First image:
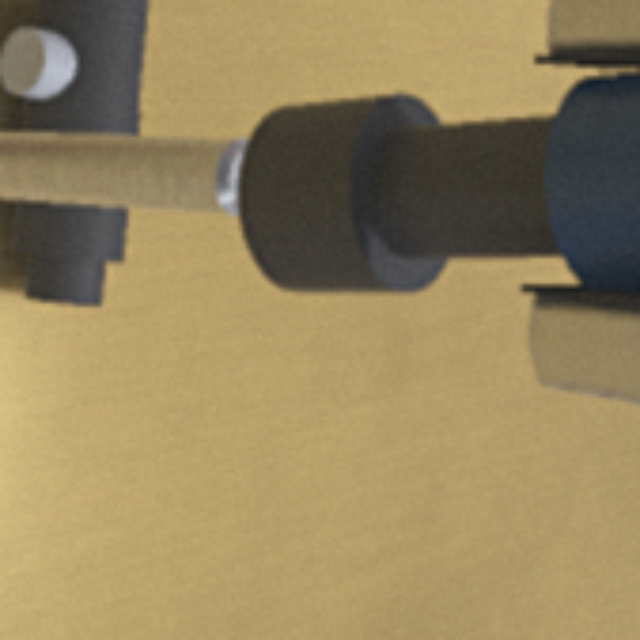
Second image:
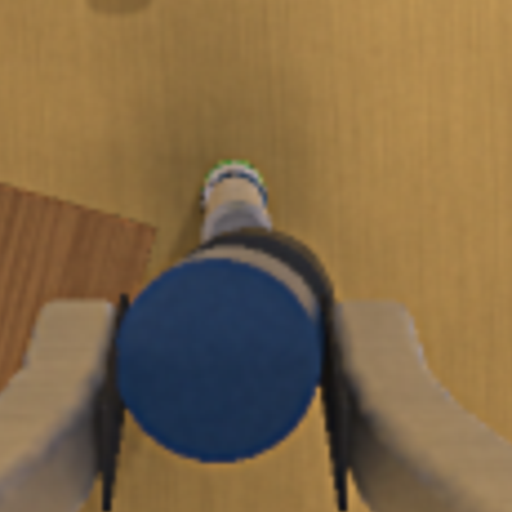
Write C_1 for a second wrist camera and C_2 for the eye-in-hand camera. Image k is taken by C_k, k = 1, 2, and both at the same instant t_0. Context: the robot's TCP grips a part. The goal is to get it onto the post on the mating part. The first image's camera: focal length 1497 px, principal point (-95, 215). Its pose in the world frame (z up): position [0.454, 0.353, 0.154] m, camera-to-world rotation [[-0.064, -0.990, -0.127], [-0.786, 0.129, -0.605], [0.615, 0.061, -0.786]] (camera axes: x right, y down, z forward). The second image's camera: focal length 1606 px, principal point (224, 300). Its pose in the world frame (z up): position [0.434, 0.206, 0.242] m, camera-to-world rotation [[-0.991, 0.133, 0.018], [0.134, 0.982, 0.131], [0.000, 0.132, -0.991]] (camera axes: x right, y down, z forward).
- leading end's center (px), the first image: (293, 198)
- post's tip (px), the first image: (248, 177)
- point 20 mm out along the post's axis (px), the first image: (410, 186)
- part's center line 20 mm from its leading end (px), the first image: (480, 189)
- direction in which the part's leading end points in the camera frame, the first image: [-0.64, 0.03, 0.77]
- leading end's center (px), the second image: (253, 308)
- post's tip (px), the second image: (237, 236)
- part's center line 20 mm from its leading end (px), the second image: (239, 329)
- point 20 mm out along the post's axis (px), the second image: (239, 253)
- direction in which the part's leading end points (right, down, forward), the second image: [0.09, -0.10, 0.99]
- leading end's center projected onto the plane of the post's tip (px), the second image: (252, 295)
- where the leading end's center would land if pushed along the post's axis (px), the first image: (203, 193)
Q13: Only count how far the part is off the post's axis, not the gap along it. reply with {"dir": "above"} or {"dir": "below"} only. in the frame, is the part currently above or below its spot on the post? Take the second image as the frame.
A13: {"dir": "below"}
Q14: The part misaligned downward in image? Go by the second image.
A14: Yes
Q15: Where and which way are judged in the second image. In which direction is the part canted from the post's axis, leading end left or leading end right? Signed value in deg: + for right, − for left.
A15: 5
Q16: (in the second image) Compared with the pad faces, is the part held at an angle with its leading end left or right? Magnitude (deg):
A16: 5° right
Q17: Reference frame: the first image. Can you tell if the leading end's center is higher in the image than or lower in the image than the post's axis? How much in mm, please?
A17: 1.9 mm lower
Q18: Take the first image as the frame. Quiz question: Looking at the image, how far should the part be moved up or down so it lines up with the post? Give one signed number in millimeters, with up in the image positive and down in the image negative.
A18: +1.9 mm
